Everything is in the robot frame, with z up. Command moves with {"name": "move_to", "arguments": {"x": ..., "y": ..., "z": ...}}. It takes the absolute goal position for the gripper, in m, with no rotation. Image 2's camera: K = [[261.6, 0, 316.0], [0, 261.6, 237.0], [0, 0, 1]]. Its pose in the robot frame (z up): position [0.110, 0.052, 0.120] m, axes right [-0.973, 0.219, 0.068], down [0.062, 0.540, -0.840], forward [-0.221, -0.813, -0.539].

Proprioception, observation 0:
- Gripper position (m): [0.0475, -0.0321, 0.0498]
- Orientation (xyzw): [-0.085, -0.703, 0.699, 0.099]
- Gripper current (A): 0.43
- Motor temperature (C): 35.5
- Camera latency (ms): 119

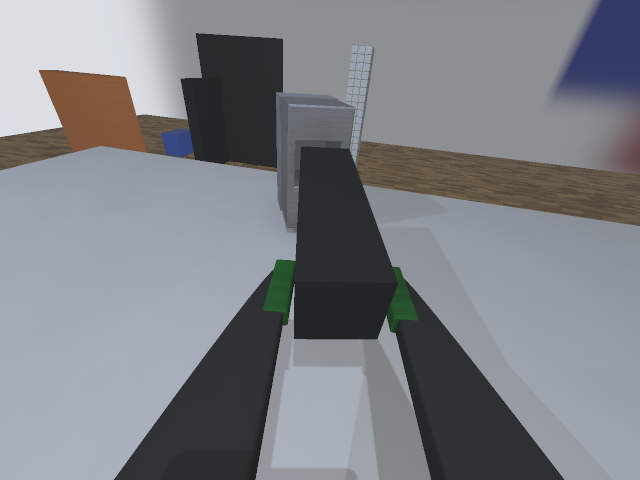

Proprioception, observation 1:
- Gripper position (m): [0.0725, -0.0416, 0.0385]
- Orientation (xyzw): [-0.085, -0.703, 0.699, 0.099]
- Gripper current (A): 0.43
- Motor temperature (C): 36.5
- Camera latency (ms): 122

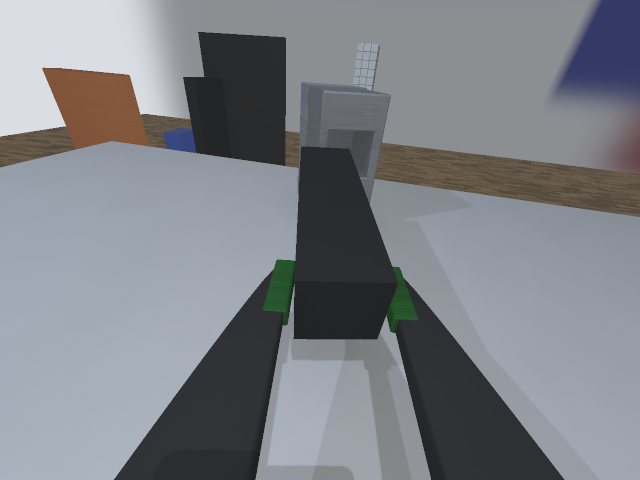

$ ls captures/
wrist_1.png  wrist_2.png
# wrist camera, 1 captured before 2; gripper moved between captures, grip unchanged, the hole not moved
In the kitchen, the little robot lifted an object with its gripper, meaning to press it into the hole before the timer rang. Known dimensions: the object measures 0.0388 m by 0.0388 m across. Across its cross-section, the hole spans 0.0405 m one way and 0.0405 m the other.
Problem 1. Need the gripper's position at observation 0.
[0.0475, -0.0321, 0.0498]

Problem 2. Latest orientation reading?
[-0.085, -0.703, 0.699, 0.099]

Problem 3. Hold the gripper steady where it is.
{"name": "move_to", "arguments": {"x": 0.0725, "y": -0.0416, "z": 0.0385}}
